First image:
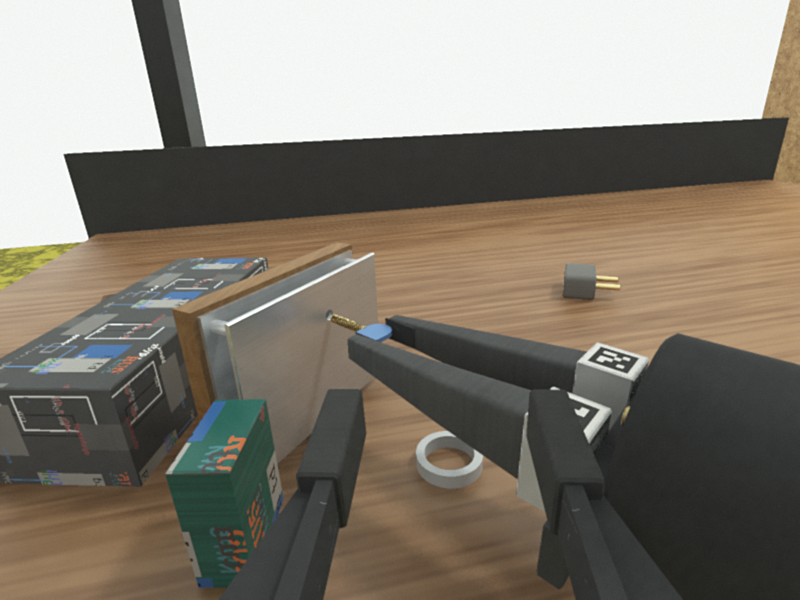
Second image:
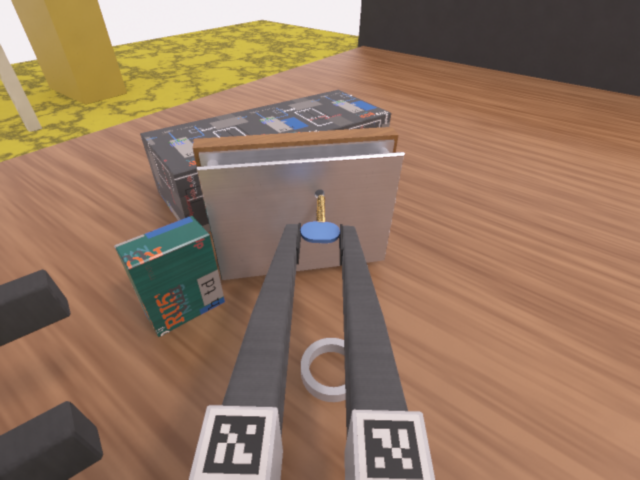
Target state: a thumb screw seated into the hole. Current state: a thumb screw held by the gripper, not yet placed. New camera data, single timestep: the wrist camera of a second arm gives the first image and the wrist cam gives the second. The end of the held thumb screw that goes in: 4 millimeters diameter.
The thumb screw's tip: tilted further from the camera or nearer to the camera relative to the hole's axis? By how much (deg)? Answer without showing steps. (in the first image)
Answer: 10° further

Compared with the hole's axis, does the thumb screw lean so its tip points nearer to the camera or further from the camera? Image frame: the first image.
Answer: Further

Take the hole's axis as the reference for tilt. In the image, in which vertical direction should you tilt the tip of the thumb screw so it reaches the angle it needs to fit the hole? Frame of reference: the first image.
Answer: Down

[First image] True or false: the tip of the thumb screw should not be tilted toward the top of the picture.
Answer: True

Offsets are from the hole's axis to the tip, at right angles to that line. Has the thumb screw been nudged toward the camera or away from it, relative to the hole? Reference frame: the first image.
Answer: Away from it

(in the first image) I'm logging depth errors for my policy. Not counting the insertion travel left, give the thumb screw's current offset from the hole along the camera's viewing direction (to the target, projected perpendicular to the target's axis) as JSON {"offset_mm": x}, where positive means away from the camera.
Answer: {"offset_mm": 1}
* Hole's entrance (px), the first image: [329, 314]
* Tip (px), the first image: [333, 318]
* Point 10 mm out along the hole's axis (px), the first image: [347, 318]
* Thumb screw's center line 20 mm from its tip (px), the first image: [363, 330]
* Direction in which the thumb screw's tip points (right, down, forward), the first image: [-0.75, -0.25, 0.61]
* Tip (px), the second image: [321, 198]
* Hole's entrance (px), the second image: [319, 193]
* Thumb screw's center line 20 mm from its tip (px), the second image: [320, 224]
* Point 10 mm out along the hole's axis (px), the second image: [323, 205]
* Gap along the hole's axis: 2 mm
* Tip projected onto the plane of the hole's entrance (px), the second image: [320, 196]
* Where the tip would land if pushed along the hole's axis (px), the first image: [330, 317]

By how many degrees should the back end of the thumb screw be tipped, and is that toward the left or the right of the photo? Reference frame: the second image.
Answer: 12°, toward the right.

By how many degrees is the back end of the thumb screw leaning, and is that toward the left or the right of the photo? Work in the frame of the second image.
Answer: 12°, toward the left.
